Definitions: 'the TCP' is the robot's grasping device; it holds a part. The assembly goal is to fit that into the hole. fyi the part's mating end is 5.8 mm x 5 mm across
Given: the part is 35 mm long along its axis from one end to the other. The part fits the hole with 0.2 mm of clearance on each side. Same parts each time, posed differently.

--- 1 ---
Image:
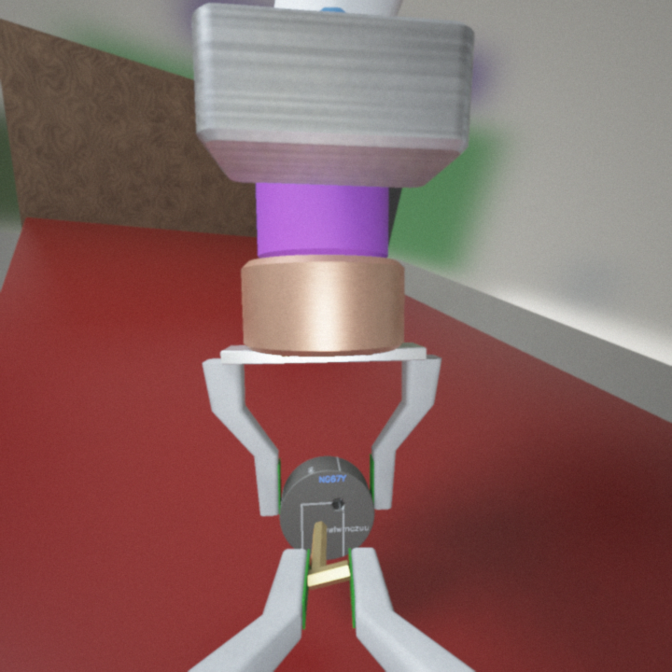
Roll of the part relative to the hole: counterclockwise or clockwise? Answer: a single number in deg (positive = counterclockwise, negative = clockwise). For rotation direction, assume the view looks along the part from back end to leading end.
+14
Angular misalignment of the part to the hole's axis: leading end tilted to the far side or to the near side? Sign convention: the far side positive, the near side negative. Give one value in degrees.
+5
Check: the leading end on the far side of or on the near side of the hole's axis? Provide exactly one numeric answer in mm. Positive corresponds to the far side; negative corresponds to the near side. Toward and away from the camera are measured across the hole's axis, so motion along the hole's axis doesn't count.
-1.0
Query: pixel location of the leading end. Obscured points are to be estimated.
(320,527)
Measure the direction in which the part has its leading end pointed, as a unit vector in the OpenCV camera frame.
[-0.01, -0.03, 1.00]
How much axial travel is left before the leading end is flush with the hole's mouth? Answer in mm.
16.6 mm

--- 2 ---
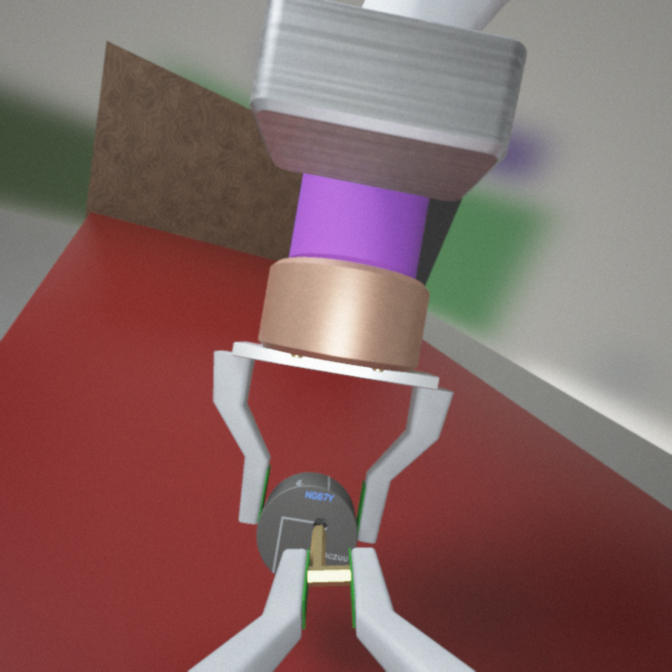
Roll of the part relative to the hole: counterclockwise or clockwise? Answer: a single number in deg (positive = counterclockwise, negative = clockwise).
+10
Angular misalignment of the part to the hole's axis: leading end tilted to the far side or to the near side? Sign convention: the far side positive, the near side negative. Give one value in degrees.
+3
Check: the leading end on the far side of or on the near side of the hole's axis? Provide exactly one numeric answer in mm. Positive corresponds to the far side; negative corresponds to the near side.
-1.6
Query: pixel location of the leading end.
(319,530)
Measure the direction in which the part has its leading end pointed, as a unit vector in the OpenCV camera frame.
[-0.03, 0.04, 1.00]
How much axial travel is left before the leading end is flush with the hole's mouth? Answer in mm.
7.2 mm

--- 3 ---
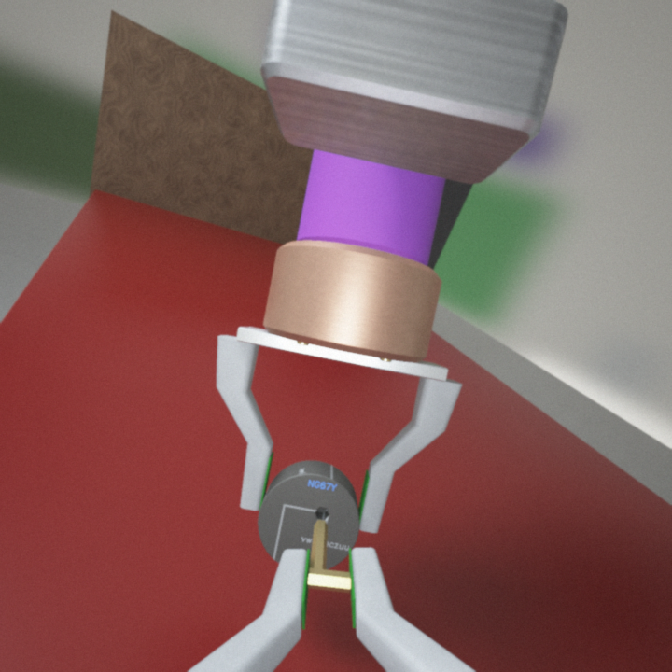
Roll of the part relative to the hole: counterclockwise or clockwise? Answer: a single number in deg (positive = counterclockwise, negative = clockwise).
+4
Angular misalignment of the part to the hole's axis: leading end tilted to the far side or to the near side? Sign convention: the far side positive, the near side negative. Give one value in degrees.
-1
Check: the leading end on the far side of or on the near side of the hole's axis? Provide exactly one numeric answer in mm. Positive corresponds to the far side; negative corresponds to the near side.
+1.5
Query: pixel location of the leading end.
(321,525)
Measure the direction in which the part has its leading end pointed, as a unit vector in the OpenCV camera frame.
[0.00, -0.06, 1.00]
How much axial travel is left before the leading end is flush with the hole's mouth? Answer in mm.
5.9 mm
